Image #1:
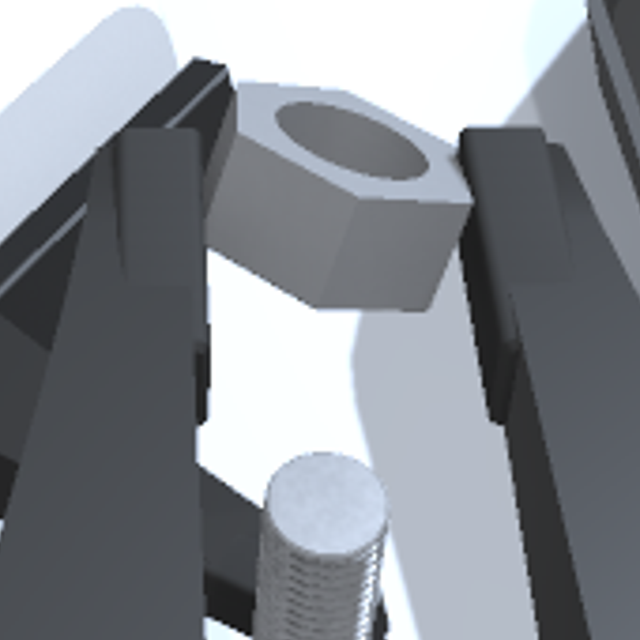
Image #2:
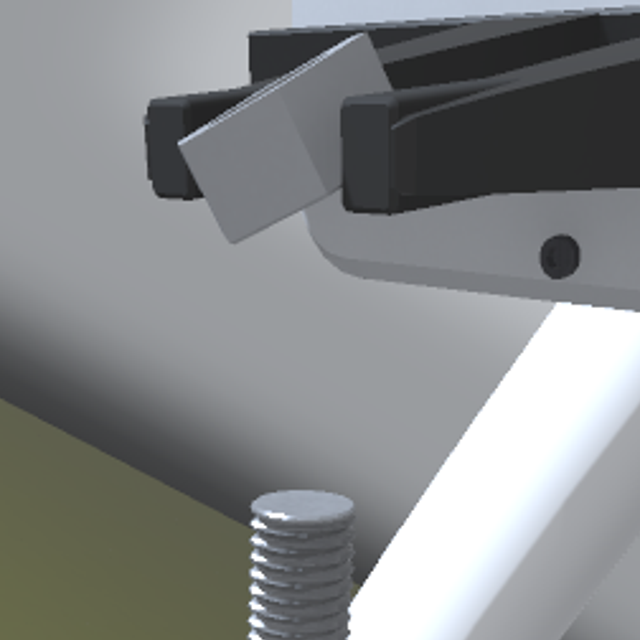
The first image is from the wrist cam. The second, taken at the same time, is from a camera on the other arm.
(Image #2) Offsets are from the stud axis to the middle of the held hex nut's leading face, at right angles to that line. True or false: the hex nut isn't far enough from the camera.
True
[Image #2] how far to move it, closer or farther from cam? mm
farther, 4 mm
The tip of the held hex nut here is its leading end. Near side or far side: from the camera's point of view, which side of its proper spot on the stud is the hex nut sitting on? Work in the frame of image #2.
Near side
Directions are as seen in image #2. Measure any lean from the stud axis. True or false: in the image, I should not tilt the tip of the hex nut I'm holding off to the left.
False
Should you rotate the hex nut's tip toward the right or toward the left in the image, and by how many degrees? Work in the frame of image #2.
Toward the left, 29°
